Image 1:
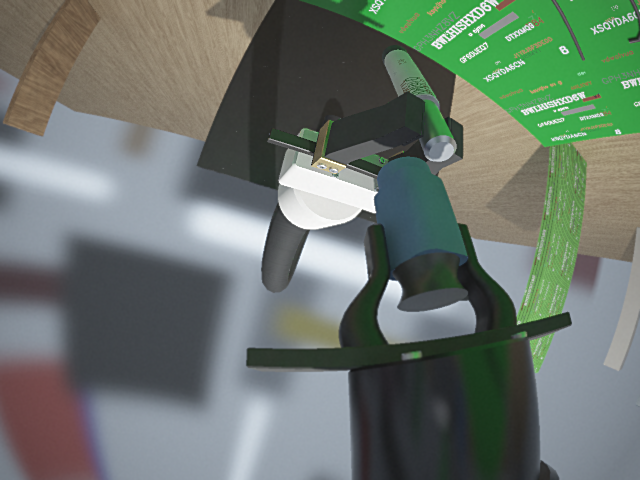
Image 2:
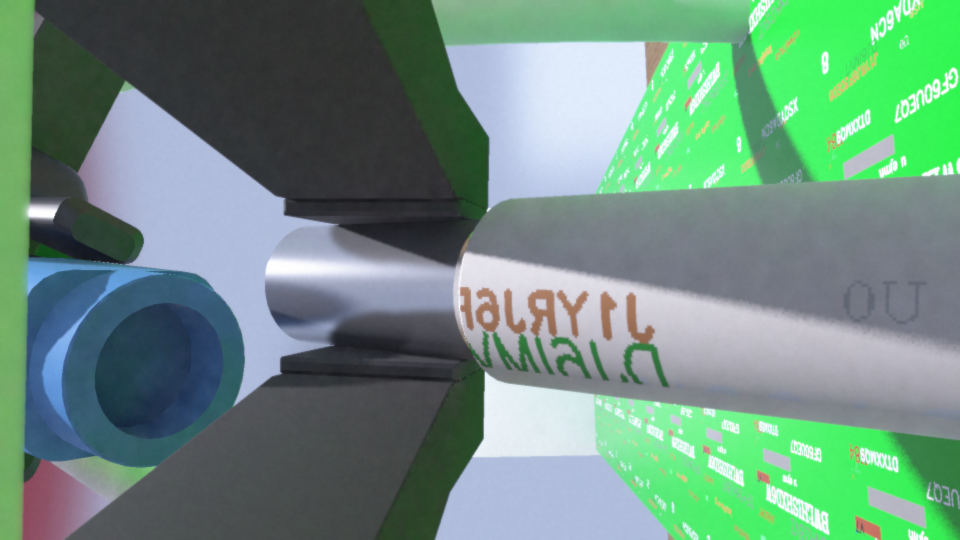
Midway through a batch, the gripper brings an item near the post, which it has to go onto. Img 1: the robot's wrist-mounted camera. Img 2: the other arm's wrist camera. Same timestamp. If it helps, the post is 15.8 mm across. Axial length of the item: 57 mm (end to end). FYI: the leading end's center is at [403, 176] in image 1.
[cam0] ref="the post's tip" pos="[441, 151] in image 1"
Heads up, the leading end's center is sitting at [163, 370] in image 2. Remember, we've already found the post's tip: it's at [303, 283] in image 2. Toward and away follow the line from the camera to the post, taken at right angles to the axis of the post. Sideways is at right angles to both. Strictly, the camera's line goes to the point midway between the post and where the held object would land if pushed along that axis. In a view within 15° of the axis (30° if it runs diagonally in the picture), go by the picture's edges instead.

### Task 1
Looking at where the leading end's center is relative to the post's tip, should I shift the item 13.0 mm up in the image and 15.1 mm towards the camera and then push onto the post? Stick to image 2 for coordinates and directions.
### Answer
Not yet. That move goes the wrong way. Swing the item's tail end 3° down in the image, pivoting on its leading end. Shift the item 13.0 mm up in the image and 15.1 mm away from the camera. Then push it straight on.
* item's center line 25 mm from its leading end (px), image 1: [416, 223]
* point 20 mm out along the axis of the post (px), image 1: [454, 184]
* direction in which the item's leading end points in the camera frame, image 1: [-0.02, -0.86, 0.50]
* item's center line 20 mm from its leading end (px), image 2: [88, 350]
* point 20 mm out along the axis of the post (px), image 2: [219, 280]
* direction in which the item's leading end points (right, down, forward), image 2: [0.78, 0.06, -0.62]
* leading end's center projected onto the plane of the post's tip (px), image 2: [193, 375]
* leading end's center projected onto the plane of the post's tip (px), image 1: [401, 165]

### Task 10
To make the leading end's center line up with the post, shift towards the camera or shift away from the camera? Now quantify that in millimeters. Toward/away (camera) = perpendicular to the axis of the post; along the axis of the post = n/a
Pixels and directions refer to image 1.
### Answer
1.1 mm towards

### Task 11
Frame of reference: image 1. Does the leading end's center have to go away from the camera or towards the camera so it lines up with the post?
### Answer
towards

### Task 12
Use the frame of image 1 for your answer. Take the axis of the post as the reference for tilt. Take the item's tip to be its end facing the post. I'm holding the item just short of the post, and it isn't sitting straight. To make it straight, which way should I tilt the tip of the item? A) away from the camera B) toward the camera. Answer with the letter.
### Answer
A
